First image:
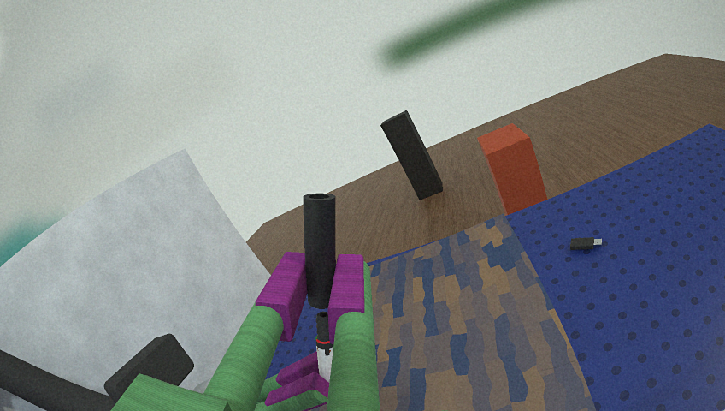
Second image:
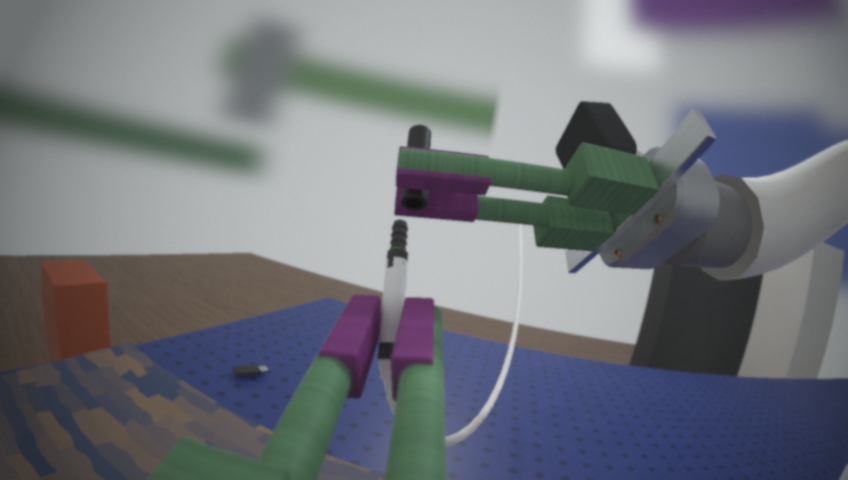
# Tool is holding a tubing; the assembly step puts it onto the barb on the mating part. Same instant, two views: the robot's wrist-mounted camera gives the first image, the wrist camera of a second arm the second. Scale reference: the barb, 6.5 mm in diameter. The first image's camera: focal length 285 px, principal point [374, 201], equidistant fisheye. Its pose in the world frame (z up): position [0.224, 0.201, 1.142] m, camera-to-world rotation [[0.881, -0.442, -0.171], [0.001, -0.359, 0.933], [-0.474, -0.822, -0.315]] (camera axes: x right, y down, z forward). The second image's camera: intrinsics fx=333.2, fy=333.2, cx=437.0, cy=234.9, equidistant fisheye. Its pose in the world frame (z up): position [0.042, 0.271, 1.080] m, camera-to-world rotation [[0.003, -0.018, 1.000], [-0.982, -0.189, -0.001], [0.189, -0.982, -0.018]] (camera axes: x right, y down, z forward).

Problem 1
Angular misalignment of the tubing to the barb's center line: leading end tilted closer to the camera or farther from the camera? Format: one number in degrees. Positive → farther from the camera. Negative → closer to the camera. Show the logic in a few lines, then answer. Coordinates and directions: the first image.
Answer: If it were straight, the tubing would be seen about 57° from end-on
It's seen about 57° from end-on
Its back end leans 57 - 57 = 0°
Answer: 0
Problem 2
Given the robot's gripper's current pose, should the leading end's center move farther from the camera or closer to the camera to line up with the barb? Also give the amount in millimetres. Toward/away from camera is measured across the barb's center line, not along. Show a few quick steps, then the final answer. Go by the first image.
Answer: The first image: leading end at [322, 301], barb at [323, 314]
The second image: leading end at [414, 203], barb at [400, 222]
Let g be the gap along the axis, d the offset away from the first image's camera, and s the offset to the right in the first image
s ≈ -0.1 mm
In the first image it looks 5.1 mm out along the axis: 0.81 g + 0.58 d = 5.1
In the second image it looks 4.6 mm across the axis (right is positive): -0.99 d - 0.13 s = 4.6
Solving: g = 9.6 mm, d = -4.6 mm
Answer: 4.6 mm farther
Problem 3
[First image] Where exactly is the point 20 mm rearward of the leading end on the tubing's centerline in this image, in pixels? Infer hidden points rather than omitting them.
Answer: [320, 253]
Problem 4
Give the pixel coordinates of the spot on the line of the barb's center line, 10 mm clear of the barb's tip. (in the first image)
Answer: [322, 294]
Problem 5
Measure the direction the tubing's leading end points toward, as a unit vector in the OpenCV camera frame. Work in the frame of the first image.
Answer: [-0.04, 0.97, 0.22]
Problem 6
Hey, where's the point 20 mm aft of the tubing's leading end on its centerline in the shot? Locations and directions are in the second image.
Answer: [417, 165]
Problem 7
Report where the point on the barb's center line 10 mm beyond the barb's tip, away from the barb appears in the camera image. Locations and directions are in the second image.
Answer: [402, 201]
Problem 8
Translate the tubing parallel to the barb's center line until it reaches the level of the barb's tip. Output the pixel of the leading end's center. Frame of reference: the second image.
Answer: [412, 224]
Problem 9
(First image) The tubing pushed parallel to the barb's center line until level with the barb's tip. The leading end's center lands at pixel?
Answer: [323, 321]
